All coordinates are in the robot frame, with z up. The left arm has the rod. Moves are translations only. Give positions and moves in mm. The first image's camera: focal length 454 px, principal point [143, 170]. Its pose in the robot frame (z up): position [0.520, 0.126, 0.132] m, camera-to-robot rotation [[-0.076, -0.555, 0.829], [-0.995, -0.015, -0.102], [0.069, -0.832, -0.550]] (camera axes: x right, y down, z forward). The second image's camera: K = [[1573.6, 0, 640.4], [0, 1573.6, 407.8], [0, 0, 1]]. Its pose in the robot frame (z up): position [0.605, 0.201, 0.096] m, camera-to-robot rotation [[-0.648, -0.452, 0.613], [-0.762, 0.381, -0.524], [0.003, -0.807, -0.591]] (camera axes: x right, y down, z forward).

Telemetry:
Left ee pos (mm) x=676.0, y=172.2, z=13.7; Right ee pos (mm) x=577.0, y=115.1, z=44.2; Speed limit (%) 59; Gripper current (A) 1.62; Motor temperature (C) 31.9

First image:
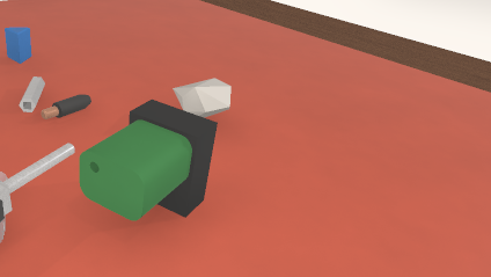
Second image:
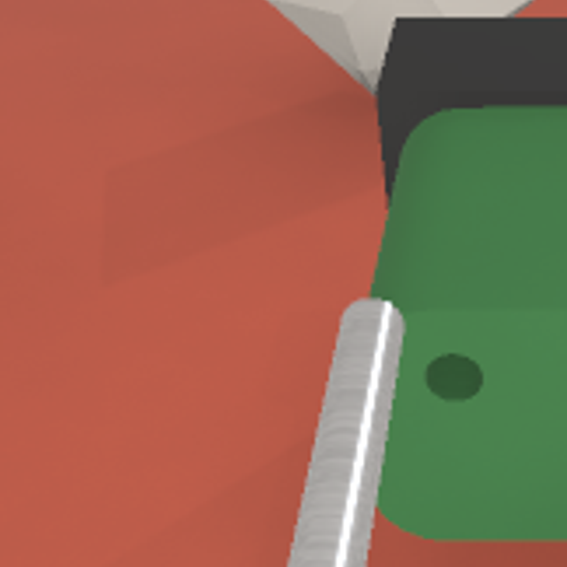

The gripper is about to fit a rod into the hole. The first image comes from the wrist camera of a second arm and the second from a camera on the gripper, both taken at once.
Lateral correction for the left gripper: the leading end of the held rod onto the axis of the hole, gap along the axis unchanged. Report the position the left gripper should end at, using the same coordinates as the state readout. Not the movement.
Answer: x=672.3, y=167.7, z=-0.9
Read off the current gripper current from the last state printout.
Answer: 1.62 A
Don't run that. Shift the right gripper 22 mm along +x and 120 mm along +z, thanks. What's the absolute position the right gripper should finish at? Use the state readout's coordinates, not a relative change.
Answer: x=599.0, y=115.1, z=164.2
